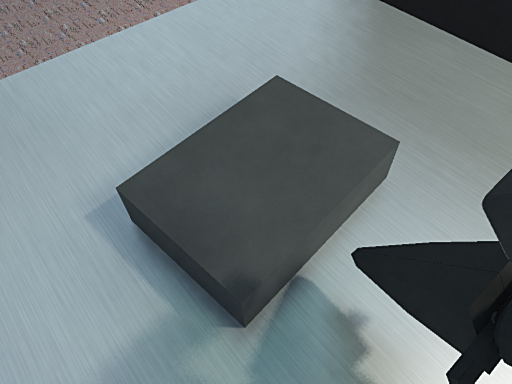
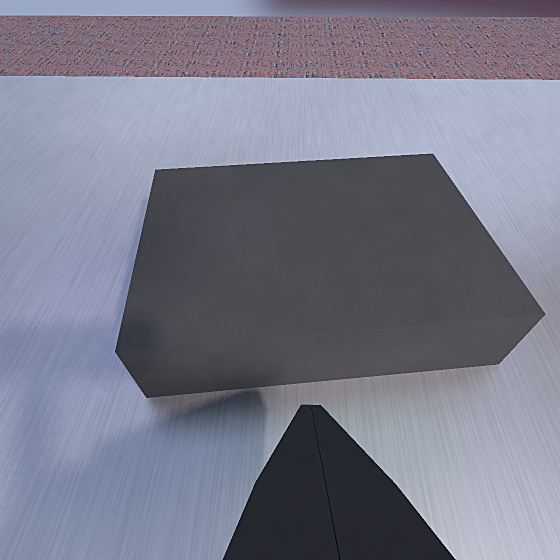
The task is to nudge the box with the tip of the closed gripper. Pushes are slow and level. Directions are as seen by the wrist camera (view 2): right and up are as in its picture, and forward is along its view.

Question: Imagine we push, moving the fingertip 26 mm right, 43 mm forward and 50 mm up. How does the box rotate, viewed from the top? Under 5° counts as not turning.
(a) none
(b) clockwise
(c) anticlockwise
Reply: c

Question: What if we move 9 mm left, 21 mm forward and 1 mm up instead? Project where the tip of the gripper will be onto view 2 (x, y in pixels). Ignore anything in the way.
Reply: (285, 394)

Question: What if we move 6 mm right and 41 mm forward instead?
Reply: (316, 383)
